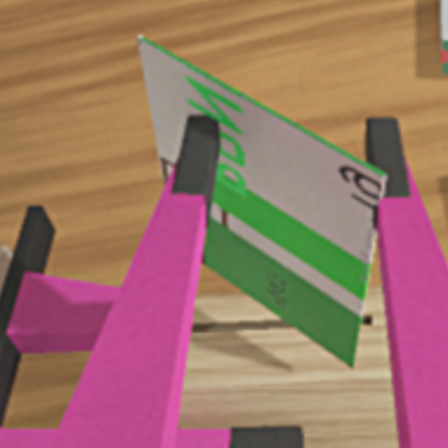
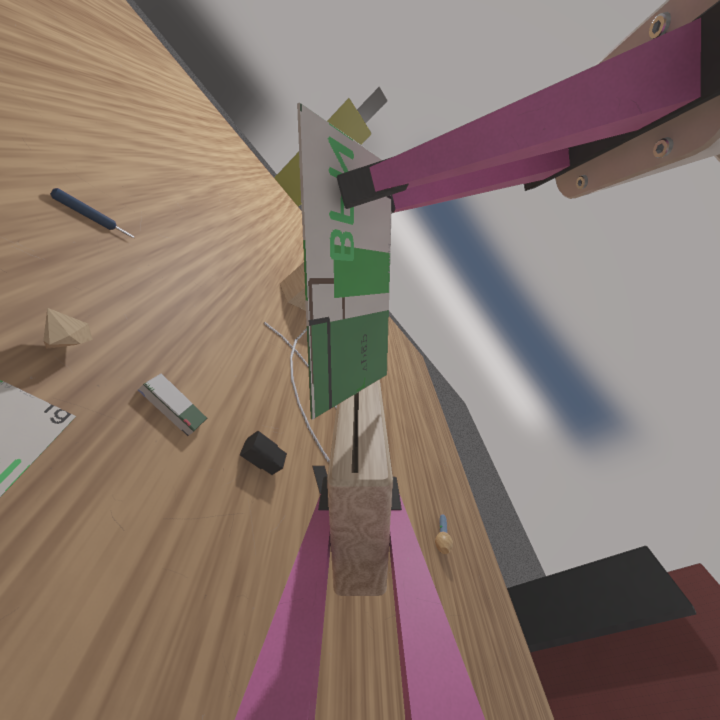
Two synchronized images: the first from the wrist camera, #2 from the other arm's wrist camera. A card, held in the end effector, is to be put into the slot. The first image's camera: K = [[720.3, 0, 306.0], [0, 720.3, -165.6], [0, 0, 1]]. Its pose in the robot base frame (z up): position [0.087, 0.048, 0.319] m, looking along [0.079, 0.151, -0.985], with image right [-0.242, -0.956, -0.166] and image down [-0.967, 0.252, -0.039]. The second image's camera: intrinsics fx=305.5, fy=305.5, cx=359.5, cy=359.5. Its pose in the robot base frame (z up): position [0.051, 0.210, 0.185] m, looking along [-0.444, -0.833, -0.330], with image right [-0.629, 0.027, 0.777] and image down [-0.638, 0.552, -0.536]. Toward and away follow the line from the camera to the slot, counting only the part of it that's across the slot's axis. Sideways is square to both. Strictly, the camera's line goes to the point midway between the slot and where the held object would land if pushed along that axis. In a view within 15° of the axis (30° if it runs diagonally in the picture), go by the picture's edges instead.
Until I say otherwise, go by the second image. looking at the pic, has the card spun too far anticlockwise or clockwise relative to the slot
clockwise

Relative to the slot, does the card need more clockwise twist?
No.

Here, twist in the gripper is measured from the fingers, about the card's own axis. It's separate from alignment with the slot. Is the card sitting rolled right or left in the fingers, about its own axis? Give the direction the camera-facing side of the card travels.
left

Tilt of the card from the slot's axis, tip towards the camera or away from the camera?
towards

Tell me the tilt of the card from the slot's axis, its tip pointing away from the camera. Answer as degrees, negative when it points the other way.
-8

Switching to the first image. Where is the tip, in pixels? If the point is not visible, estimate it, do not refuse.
(259, 301)

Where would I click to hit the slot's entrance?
(267, 324)

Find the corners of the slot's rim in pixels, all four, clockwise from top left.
(166, 324), (371, 314), (372, 324), (164, 334)

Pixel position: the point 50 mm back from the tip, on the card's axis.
(255, 200)

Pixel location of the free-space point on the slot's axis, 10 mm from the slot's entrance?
(261, 308)

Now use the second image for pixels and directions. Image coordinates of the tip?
(355, 393)

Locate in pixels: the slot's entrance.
(355, 423)

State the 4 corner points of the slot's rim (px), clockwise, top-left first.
(354, 391), (358, 391), (358, 472), (351, 472)

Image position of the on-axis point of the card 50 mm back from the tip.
(355, 260)

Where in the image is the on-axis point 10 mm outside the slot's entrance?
(355, 402)

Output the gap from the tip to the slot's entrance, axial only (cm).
1.42 cm

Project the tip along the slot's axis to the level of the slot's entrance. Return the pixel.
(356, 423)

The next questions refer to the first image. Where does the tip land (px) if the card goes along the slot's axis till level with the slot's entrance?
(267, 324)

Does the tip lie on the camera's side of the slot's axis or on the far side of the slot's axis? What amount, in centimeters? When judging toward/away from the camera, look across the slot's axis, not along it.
camera's side, 0.01 cm

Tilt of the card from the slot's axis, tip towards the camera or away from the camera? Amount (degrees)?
away, 3 degrees

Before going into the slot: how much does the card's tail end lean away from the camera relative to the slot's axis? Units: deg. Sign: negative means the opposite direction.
-3
